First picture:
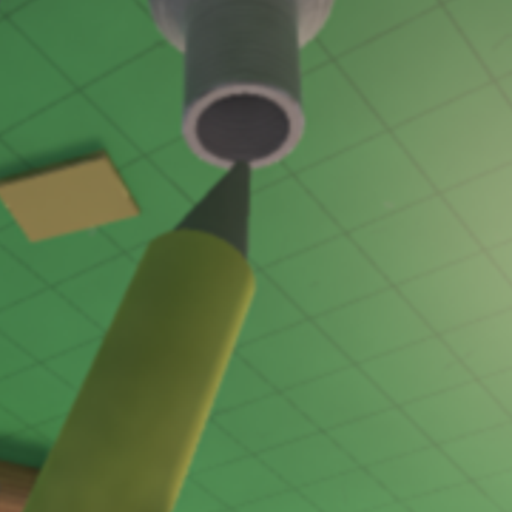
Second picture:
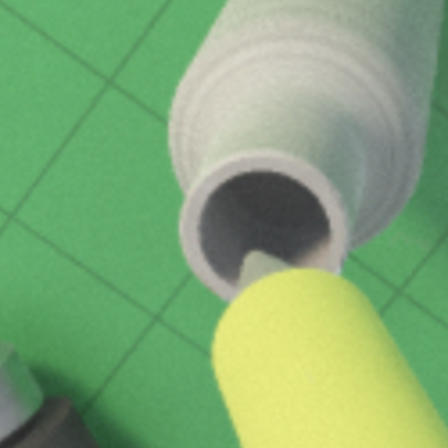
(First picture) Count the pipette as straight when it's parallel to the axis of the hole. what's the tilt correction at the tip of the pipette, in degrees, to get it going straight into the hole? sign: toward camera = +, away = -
+6°

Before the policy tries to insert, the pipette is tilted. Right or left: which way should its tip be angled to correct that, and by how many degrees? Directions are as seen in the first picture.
Left, 15 degrees
